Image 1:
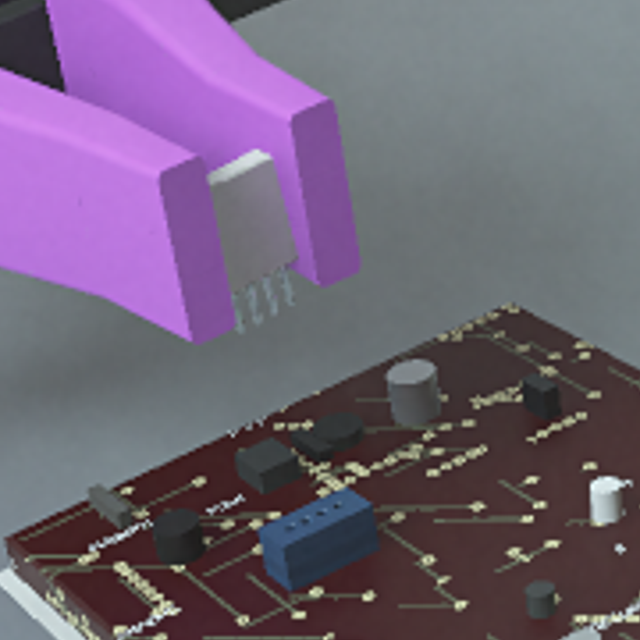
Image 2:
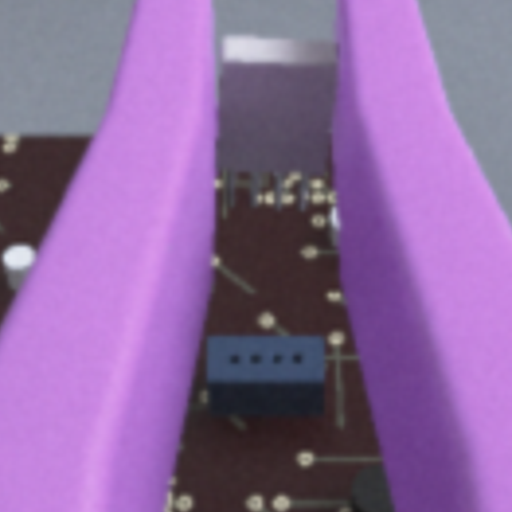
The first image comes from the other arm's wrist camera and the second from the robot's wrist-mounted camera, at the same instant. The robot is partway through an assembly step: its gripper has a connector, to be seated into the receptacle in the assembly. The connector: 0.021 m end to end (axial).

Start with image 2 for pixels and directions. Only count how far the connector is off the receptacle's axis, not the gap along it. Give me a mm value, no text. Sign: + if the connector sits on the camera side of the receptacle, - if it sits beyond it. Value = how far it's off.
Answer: 2.7

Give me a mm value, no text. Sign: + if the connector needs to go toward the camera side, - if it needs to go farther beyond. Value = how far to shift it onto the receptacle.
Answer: -2.7

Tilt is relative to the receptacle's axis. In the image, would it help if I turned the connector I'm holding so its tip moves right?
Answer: Yes

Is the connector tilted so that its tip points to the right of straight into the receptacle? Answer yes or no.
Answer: no
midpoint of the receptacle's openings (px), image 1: [314, 516]
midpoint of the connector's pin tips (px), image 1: [267, 317]
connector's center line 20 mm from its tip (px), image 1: [229, 180]
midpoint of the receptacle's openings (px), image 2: [265, 358]
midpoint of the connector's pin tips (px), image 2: [265, 205]
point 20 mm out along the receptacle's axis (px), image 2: [264, 246]
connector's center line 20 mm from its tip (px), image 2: [279, 59]
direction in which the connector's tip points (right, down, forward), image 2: [-0.05, 0.76, 0.65]
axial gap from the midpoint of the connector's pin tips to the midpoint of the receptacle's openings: 29.3 mm
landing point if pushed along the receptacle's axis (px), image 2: [267, 376]
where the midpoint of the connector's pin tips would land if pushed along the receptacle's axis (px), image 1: [303, 509]

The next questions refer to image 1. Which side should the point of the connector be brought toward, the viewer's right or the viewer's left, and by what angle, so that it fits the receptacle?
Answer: The viewer's left, 4.1°

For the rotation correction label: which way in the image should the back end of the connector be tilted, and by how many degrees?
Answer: Right, 4.1°

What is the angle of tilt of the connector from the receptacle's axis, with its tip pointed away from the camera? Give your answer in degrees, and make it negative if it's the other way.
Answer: 1.9
